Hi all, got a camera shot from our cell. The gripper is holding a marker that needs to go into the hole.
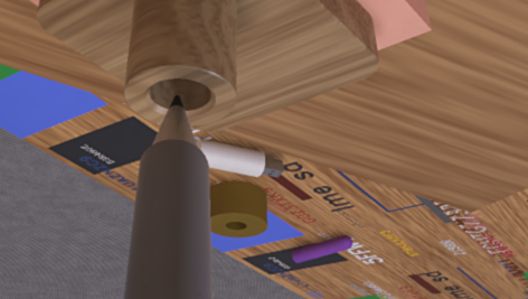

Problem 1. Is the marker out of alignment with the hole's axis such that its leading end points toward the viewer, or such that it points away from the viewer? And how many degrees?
27° away

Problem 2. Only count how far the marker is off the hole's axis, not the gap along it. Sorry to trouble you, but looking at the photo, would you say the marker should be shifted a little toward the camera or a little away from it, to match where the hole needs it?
away

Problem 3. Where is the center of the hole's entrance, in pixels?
(179, 98)

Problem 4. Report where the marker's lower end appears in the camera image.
(177, 97)

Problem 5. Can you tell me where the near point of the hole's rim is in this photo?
(180, 81)

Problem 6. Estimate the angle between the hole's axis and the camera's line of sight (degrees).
58

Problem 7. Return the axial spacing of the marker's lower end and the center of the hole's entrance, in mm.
1.5

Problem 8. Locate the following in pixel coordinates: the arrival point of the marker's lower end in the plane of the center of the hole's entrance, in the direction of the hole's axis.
(177, 93)

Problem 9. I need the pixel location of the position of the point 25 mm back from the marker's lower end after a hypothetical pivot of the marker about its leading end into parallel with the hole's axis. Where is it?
(172, 178)
